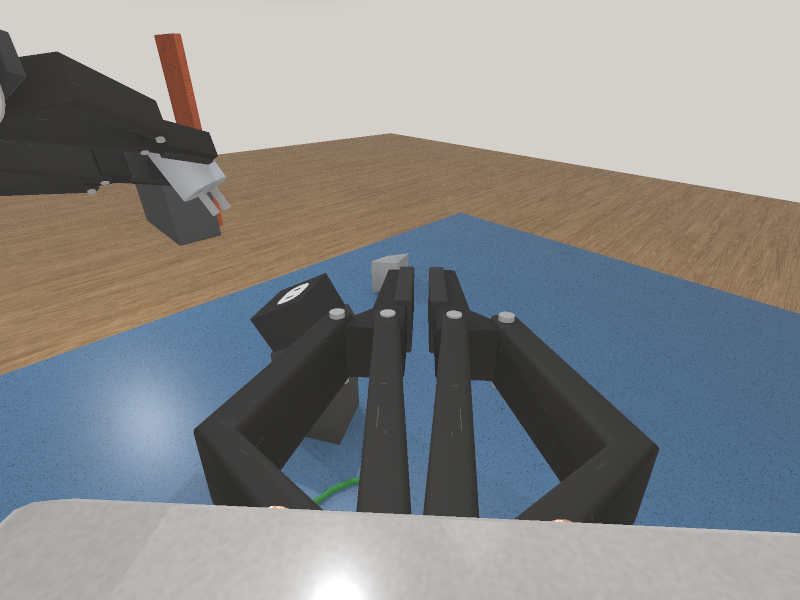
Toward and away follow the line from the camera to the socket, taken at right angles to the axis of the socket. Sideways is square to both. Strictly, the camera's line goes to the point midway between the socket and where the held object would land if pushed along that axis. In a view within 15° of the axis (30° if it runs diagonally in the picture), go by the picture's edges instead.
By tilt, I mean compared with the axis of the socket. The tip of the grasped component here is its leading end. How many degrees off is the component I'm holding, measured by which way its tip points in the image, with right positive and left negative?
3.6°

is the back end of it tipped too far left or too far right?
left

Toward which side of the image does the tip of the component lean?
Right

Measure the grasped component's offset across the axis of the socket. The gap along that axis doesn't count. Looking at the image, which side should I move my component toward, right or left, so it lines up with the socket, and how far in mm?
Right, 11 mm
